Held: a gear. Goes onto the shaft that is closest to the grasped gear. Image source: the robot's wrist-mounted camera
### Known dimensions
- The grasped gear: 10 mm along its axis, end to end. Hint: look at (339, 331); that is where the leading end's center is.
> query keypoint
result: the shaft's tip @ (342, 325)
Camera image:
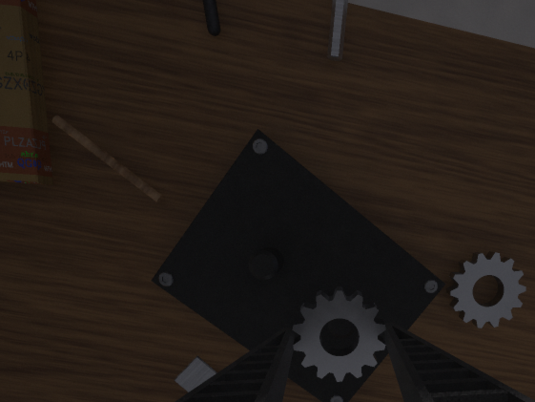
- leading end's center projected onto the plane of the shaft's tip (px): (339, 327)
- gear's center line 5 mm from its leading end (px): (339, 334)
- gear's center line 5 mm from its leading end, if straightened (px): (339, 333)
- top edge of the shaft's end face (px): (341, 315)

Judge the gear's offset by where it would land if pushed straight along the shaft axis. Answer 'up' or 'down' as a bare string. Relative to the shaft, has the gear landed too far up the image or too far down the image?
down

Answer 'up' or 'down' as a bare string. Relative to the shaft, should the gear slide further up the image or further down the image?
up

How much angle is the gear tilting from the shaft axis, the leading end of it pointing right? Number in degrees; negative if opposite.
-1

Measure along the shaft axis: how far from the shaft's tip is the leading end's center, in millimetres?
Can't tell exactly from nearly end-on: probably 0 to 11 mm. A side view would help.
